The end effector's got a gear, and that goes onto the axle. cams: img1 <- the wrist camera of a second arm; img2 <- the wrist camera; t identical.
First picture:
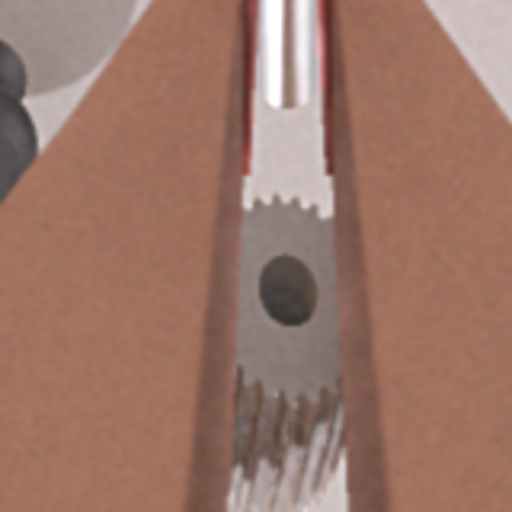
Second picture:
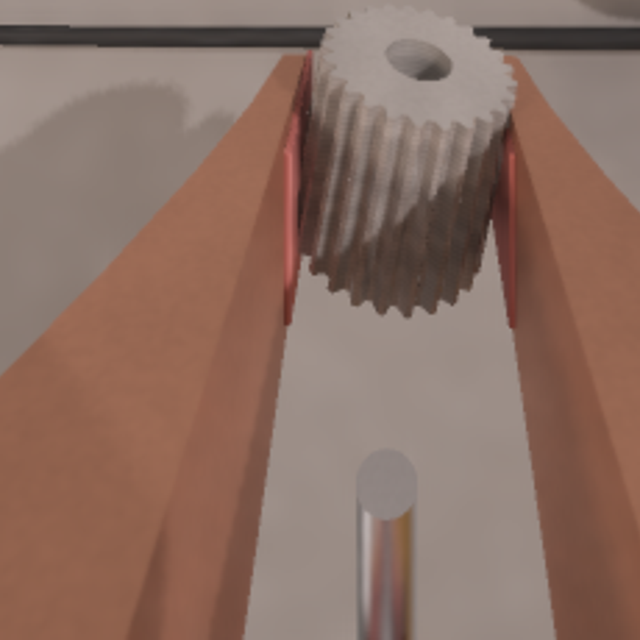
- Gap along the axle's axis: 31.7 mm
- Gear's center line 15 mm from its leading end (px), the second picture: [410, 101]
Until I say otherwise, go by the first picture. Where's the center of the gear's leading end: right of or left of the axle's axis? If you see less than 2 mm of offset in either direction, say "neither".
neither
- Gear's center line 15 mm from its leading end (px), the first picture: [266, 379]
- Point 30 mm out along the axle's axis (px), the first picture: [287, 278]
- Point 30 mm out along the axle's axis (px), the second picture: [386, 238]
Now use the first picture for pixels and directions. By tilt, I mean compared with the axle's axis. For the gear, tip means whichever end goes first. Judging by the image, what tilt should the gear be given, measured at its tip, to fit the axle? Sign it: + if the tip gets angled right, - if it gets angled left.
-11°
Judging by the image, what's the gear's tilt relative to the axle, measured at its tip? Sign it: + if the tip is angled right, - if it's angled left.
11°
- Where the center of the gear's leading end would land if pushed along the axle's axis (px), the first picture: [288, 79]
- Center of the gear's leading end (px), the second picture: [386, 225]
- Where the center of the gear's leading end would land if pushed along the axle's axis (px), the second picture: [386, 483]
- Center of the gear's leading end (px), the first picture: [288, 289]
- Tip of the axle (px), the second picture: [386, 482]
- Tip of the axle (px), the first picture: [287, 78]
